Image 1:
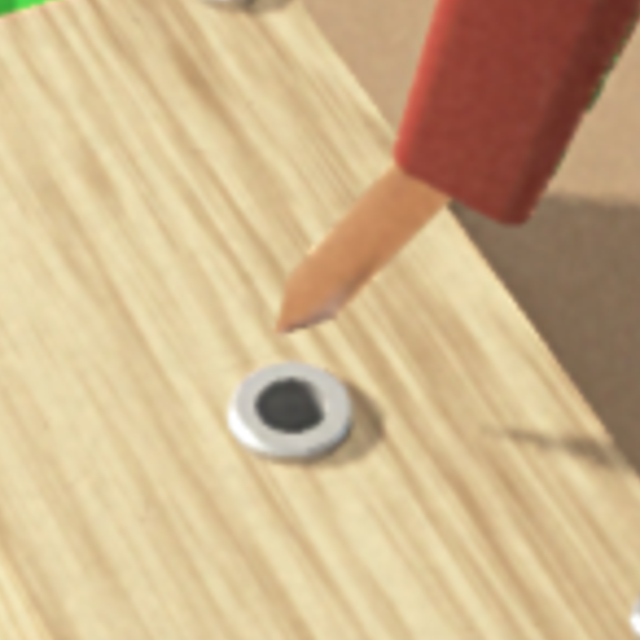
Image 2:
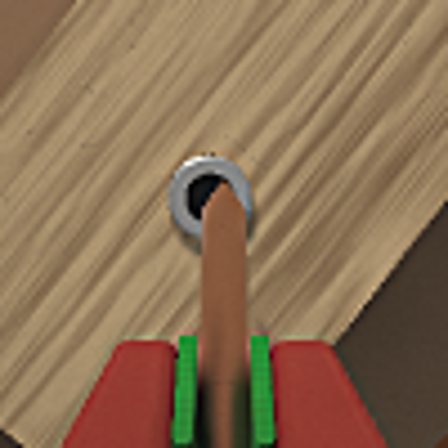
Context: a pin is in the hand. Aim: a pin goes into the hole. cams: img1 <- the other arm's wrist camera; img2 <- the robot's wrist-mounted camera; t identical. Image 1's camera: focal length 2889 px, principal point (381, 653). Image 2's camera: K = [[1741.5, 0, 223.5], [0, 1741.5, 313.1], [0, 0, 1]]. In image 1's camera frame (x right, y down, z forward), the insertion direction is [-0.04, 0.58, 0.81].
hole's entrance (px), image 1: (291, 405)
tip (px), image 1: (278, 331)
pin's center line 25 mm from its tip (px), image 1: (405, 198)
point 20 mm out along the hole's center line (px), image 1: (294, 239)
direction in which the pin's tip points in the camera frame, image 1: [-0.41, 0.30, 0.86]
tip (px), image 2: (224, 184)
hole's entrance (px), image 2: (210, 198)
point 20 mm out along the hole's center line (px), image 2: (223, 201)
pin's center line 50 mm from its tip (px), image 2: (224, 431)
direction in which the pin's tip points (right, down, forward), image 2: [0.00, -0.52, 0.85]
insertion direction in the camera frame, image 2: [-0.08, -0.09, 0.99]
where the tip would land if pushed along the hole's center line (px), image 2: (219, 183)
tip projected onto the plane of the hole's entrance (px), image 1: (278, 390)

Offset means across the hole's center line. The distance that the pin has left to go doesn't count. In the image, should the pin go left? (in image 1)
No

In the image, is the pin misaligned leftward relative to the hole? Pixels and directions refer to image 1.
Yes

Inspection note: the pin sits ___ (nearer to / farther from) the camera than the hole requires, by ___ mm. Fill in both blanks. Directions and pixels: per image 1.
Farther from, 1.7 mm

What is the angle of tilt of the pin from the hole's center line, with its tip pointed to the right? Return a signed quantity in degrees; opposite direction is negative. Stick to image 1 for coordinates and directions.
-22

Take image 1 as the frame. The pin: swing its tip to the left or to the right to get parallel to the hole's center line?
right

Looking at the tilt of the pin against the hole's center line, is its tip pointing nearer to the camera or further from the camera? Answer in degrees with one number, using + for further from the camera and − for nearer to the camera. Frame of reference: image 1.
16

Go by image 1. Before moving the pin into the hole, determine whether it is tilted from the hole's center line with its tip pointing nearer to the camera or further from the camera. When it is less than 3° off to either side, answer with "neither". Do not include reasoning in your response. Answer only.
further

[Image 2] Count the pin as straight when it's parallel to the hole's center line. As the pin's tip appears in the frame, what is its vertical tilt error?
Tip tilted up

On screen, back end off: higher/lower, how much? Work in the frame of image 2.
Lower, 27°
